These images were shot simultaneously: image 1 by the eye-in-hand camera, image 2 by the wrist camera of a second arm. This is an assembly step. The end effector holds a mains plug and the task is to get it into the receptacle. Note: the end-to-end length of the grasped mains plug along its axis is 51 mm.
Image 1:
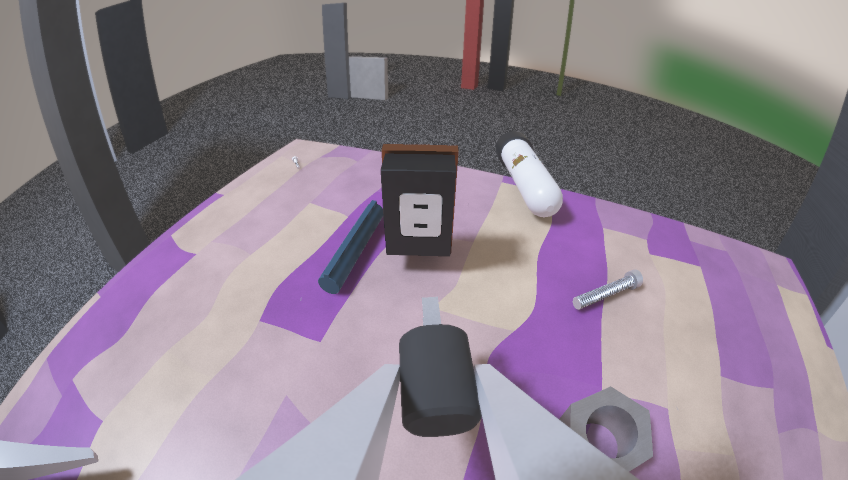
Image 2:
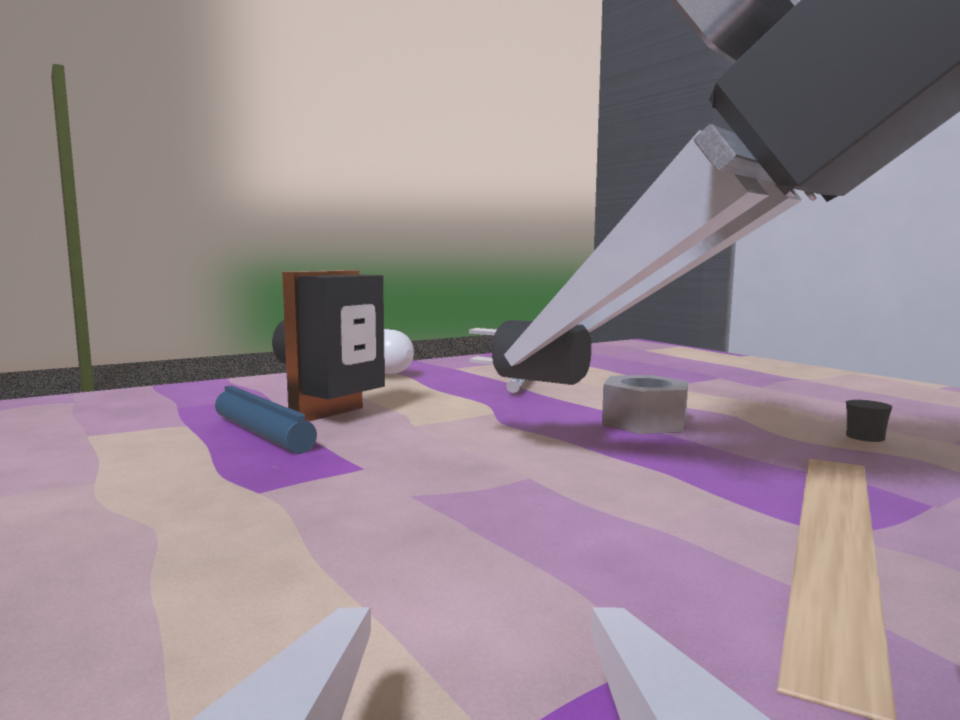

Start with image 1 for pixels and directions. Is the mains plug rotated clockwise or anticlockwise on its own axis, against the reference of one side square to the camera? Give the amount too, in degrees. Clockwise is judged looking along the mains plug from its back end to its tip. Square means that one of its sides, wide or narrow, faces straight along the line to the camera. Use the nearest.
clockwise, 3°
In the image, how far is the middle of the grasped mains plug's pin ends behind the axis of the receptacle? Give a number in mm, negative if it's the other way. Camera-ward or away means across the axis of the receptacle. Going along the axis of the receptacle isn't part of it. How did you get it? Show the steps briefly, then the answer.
Image 1: tip at [429, 308], receptacle at [420, 216]
Image 2: tip at [472, 344], receptacle at [359, 334]
Let g be the gap along the axis, d the offset away from image 1's camera, and s the offset to the right in image 1
s ≈ 6.0 mm
In image 1 it looks 36.6 mm out along the axis: 0.58 g + 0.82 d - 0.02 s = 36.6
In image 2 it looks -0.8 mm across the axis (down is positive): 0.99 d - 0.16 s = -0.8
Solving: g = 63.1 mm, d = 0.2 mm
So: 0.2
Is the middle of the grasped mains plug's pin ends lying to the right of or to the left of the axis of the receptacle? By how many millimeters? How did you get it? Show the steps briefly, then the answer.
Tip at [429, 308], receptacle at [420, 216]
Gap along the axis ≈ 63.7 mm
Pushed straight in, it lands at [431, 217]
Its miss has a component of 11.1 px to the right
Scale that way ≈ 1.85 px/mm
Offset = 11.1 / 1.85 = 6.0 mm
So: right, 6.0 mm
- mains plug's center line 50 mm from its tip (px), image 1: [442, 424]
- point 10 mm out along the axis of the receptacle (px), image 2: [374, 335]
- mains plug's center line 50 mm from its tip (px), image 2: [579, 354]
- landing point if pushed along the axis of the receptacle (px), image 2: [368, 333]
